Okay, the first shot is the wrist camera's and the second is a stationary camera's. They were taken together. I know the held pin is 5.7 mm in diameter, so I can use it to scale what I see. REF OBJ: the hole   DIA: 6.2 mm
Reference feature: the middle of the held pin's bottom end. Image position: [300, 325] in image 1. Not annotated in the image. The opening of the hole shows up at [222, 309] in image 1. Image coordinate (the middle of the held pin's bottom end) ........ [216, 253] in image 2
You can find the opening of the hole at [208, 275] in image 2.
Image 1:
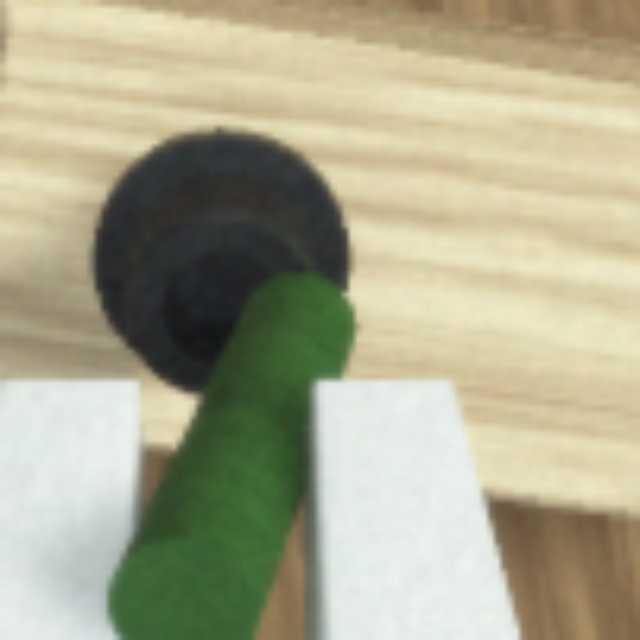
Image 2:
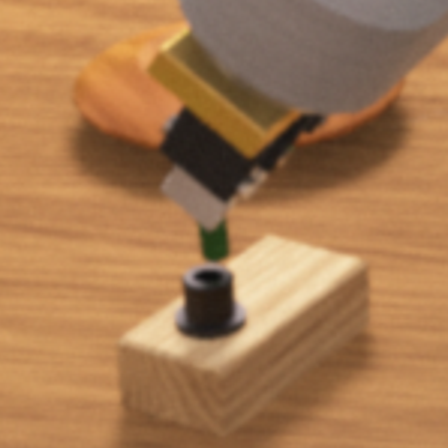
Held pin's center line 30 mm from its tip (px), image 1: [189, 593]
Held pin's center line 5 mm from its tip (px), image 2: [213, 233]
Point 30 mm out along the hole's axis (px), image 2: [199, 137]
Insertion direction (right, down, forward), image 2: [0.01, 0.94, 0.35]
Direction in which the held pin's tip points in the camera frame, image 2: [0.04, 0.86, 0.51]
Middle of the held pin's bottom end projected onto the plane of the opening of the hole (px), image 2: [217, 267]
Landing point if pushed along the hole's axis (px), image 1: [297, 308]

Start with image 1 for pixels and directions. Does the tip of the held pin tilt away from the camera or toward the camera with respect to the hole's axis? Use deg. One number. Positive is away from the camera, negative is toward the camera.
-1.3

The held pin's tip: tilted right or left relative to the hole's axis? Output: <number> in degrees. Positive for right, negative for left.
+10.4

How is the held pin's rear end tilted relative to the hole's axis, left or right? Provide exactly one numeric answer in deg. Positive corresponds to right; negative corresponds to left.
-10.4
